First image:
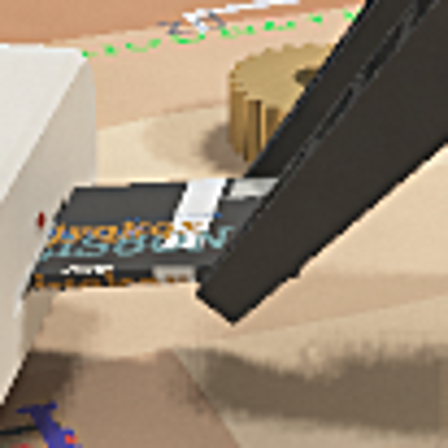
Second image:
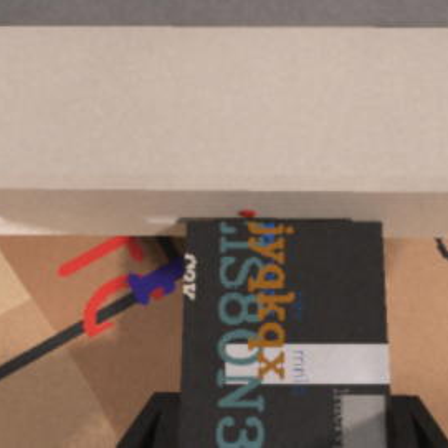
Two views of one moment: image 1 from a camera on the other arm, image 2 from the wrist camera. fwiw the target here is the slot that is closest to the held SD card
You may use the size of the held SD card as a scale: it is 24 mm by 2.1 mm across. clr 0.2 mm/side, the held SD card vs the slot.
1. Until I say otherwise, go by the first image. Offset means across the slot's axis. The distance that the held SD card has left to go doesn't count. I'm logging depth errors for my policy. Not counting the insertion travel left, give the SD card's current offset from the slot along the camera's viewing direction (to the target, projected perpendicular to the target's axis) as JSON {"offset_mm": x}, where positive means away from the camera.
{"offset_mm": 3.8}

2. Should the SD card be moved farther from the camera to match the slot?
No

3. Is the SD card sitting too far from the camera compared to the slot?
Yes

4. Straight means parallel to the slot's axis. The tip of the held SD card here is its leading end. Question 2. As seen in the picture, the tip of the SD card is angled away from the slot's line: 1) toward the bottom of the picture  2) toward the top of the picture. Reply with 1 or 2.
1

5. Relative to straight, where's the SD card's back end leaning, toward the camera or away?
It's leaning toward the camera.

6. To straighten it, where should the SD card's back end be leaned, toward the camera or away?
It should be leaned away from the camera.

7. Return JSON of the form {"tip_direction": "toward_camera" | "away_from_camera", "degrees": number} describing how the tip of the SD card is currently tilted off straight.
{"tip_direction": "away_from_camera", "degrees": 3}

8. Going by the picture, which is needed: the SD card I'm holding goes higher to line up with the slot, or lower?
lower
